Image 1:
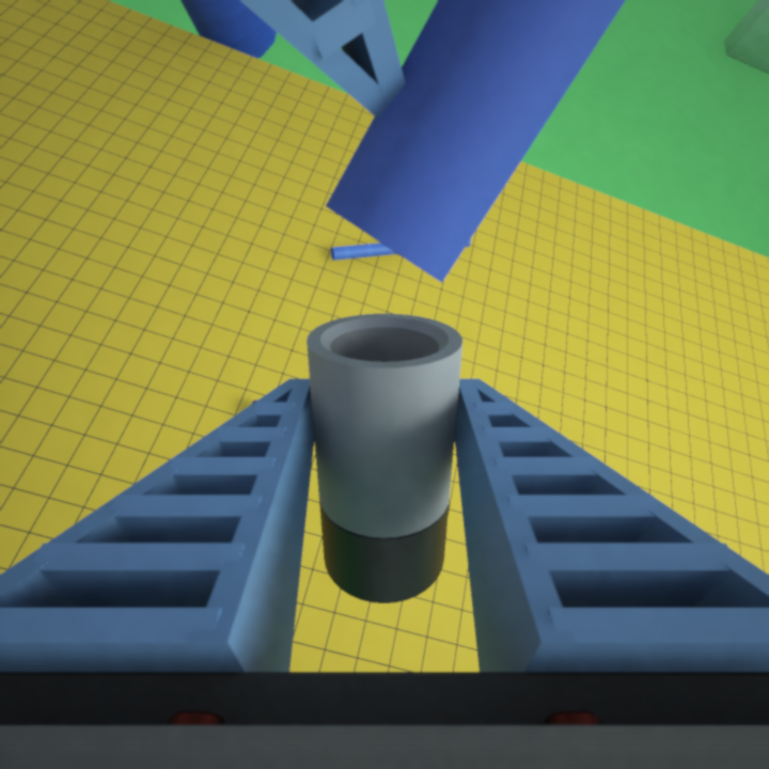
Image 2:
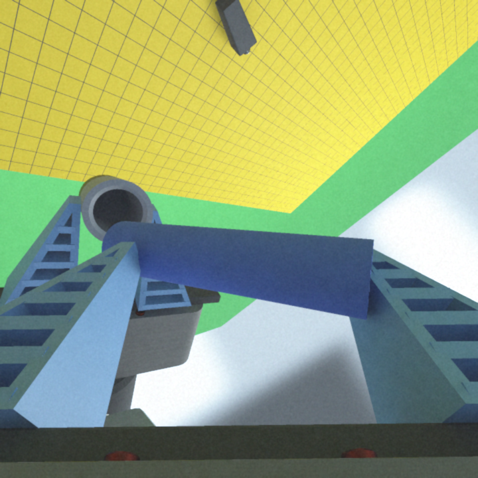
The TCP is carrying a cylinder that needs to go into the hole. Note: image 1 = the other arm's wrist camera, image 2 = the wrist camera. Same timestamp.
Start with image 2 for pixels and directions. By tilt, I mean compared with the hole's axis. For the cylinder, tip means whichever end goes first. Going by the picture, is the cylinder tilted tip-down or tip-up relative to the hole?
tip-down

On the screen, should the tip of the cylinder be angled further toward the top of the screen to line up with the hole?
Yes

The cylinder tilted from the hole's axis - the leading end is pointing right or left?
left

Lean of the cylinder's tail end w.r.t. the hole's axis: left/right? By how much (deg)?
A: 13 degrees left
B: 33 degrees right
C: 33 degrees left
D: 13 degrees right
B

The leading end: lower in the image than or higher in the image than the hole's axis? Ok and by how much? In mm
10.5 mm lower
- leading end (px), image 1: [385, 245]
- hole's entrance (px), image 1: [384, 336]
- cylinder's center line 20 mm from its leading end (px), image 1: [462, 115]
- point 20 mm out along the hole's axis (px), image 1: [384, 223]
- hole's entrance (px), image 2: [119, 213]
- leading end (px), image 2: [124, 247]
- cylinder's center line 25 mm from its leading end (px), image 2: [175, 253]
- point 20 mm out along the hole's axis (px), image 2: [127, 221]
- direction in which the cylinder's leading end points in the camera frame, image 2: [-0.89, -0.08, 0.44]
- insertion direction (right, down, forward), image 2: [-0.51, -0.23, 0.83]
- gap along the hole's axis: 18.2 mm
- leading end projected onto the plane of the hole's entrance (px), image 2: [117, 236]
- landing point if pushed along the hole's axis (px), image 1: [384, 358]
